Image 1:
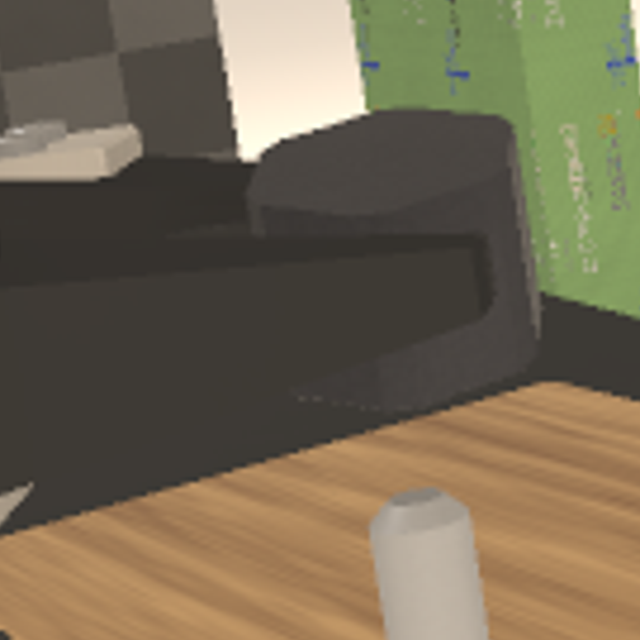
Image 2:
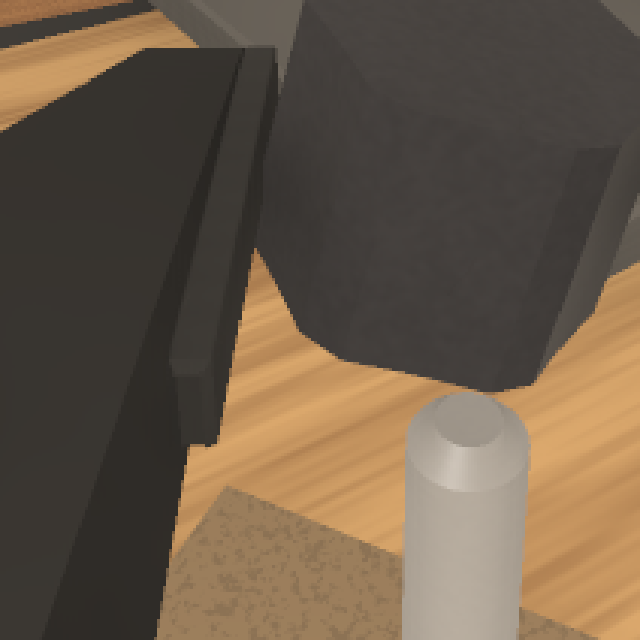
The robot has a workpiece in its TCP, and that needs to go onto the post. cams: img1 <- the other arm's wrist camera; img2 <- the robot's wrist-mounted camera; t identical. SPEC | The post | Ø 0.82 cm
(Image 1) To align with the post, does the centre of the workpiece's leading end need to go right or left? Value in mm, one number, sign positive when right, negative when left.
-1.8
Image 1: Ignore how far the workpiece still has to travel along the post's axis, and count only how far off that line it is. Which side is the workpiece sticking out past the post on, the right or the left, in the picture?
right
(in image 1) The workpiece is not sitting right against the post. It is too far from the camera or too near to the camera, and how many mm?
Too far from the camera, by 3.2 mm.
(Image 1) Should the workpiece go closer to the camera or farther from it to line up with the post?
Closer
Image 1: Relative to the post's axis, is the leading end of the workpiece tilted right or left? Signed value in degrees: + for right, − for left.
1
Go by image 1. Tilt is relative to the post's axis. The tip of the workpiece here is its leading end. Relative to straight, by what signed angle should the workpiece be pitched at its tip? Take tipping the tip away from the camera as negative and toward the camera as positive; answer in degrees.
+13°
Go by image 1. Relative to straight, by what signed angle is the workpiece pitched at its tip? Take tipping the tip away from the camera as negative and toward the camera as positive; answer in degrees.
-13°
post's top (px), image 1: x=415, y=496
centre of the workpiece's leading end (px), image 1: x=415, y=348
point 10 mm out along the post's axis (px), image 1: x=396, y=376
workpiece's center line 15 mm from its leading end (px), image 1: x=385, y=178
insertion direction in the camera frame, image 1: [0.13, 0.97, 0.18]
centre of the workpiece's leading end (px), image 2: x=420, y=261
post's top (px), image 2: x=468, y=419
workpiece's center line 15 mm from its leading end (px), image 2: x=484, y=57
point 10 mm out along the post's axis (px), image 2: x=474, y=295
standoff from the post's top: 11.3 mm
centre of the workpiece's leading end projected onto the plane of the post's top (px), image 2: x=416, y=401
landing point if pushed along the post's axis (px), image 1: x=436, y=482
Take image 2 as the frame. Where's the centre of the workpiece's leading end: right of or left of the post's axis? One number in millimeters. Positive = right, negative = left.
-3.4
